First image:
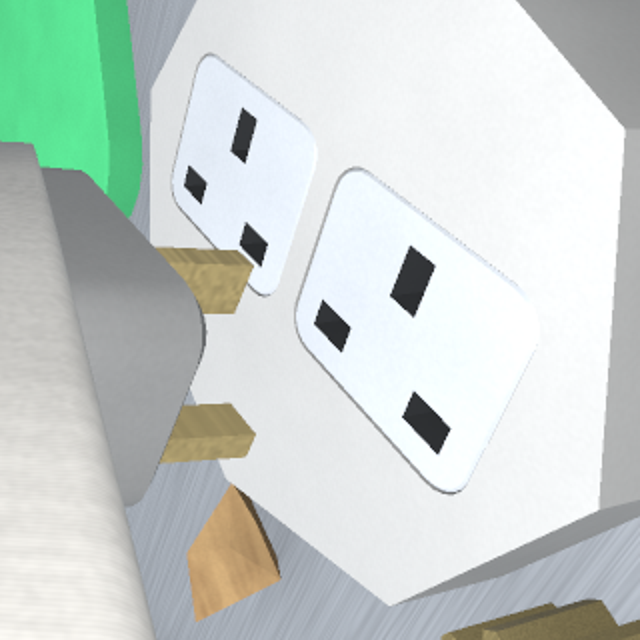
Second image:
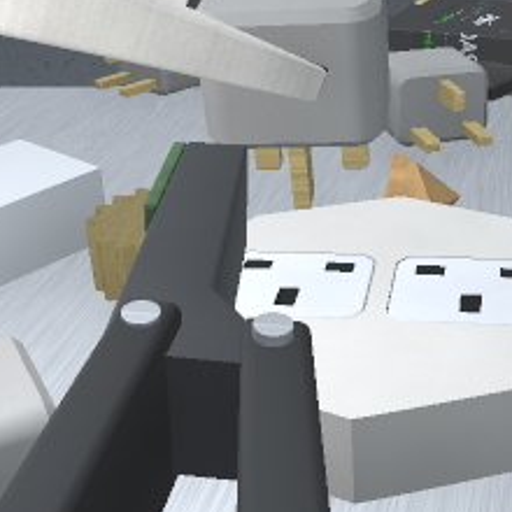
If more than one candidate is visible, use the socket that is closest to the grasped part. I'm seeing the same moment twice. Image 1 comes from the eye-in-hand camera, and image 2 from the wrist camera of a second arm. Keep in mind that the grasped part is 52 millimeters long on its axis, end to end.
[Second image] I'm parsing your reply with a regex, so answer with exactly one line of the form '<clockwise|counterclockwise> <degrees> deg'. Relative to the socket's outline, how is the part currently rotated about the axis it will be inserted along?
counterclockwise 3 deg
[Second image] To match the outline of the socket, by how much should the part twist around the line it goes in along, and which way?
Clockwise, 3°.
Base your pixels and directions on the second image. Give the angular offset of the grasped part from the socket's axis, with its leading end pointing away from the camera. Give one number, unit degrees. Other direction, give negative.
9
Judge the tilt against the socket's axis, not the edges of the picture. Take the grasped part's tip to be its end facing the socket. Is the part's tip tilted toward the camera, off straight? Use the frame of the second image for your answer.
No.
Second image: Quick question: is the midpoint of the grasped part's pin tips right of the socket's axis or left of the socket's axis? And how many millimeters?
right, 5.5 mm
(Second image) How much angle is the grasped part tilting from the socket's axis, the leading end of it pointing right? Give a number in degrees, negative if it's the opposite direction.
3
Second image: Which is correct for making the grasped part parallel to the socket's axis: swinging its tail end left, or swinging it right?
right
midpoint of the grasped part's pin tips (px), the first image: (221, 325)
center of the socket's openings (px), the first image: (395, 322)
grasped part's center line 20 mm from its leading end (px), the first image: (101, 325)
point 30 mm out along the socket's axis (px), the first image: (221, 347)
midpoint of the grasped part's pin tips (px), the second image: (308, 185)
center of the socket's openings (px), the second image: (292, 282)
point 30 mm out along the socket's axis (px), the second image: (285, 173)
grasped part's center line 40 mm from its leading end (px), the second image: (293, 35)
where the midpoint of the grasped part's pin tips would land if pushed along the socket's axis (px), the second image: (313, 281)
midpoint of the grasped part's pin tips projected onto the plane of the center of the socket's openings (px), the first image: (370, 305)
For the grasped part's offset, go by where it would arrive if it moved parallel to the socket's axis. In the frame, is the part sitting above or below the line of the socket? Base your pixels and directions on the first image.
Above
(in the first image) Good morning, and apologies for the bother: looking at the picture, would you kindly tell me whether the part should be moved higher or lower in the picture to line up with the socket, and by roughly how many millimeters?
Lower, by 2.9 mm
